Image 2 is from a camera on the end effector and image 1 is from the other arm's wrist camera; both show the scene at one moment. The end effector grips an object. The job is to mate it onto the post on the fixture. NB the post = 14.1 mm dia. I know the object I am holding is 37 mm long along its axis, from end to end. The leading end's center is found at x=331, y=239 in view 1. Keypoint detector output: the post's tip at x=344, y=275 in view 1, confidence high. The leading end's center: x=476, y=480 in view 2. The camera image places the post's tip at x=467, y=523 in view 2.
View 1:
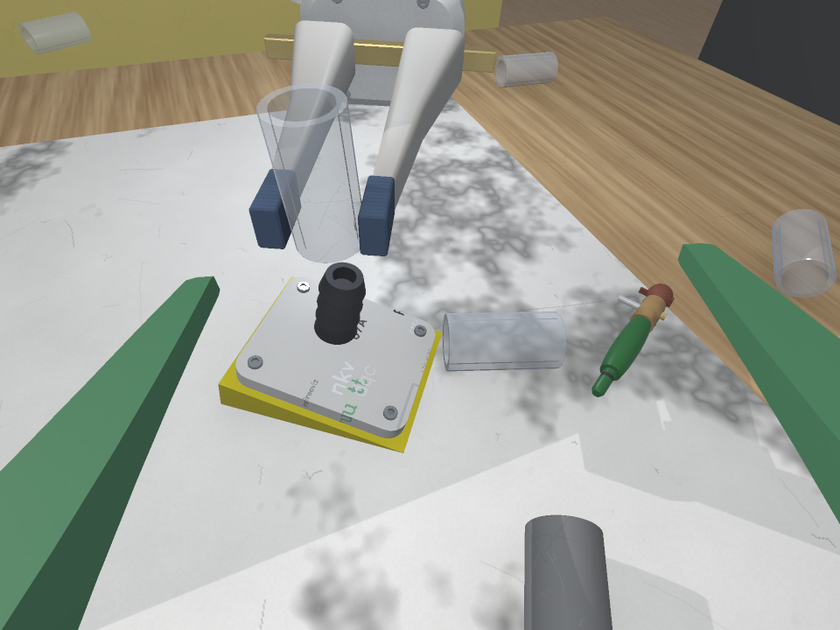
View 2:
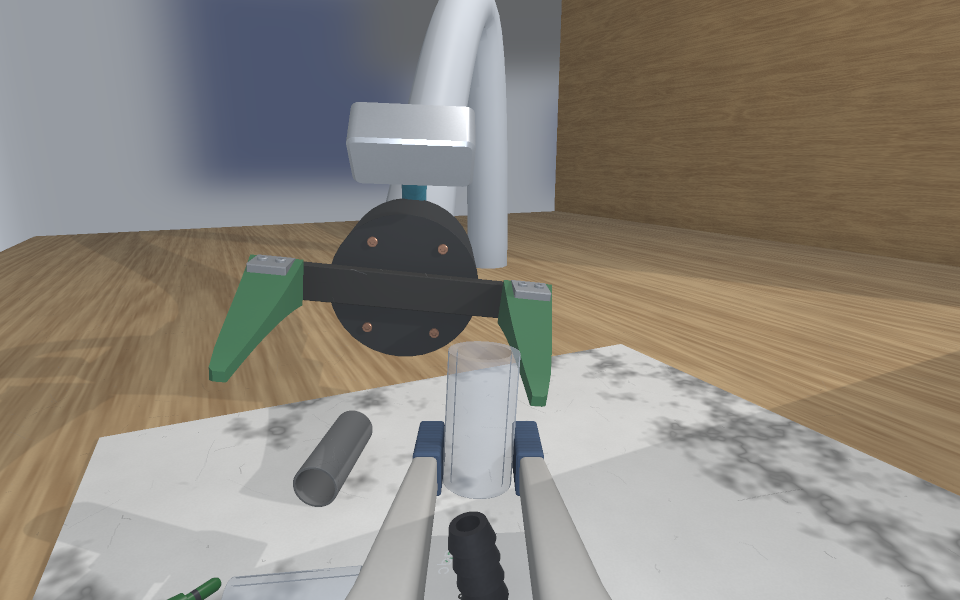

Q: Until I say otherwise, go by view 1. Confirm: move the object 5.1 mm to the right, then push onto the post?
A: Not yet. Swing the object's tail end 15° to the right, pivoting on its leading end. Then make that move, and guide it straight on.
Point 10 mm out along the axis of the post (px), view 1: x=348, y=250
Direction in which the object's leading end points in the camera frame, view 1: [0.02, 0.65, 0.76]
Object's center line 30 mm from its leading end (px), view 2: x=482, y=377
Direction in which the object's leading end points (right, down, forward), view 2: [-0.06, 0.98, 0.20]
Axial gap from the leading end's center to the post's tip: 12.6 mm
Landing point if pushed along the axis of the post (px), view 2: x=485, y=520
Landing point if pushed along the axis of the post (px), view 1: x=327, y=271
